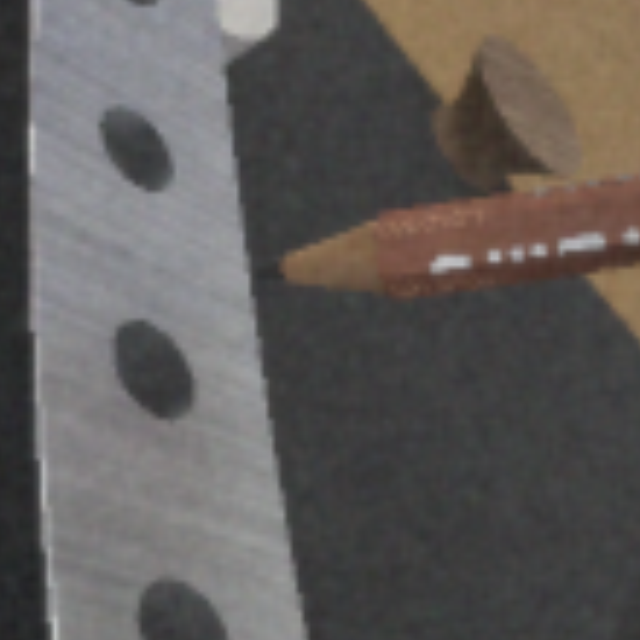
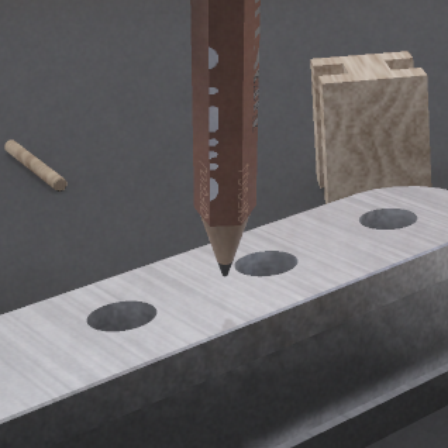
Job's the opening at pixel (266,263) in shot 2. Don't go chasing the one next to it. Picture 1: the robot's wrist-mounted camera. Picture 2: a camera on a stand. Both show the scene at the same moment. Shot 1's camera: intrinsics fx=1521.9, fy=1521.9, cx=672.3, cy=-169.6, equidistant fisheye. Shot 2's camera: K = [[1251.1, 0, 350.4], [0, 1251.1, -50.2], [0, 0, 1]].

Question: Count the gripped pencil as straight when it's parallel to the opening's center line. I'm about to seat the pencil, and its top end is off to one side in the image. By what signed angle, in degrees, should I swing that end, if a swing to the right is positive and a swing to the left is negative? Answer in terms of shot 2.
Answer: -3°

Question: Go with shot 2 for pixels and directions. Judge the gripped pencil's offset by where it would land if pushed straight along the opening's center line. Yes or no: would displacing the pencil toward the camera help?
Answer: No

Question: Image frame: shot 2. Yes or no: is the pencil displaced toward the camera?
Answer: Yes

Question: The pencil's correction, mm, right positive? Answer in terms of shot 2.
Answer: 7.3 mm

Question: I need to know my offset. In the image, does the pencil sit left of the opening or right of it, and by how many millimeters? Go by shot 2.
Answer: Left of it, 7.3 mm

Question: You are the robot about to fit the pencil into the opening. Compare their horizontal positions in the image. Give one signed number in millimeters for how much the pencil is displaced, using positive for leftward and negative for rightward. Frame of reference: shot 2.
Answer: +7.3 mm

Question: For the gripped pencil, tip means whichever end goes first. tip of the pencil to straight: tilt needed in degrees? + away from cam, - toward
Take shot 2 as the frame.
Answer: -25°
